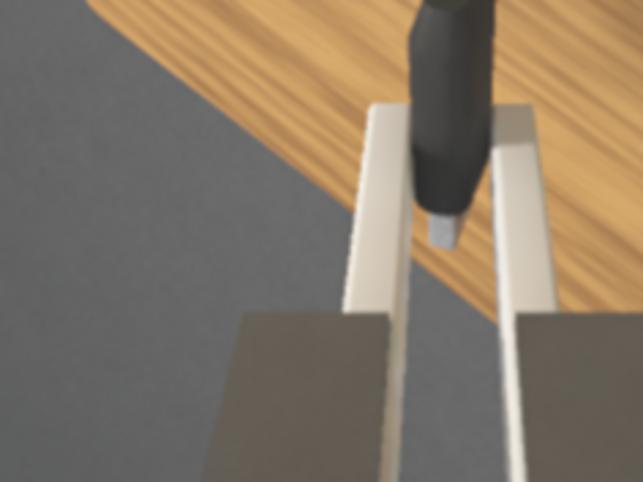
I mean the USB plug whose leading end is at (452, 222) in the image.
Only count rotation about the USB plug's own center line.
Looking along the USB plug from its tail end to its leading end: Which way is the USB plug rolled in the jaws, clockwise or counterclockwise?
clockwise
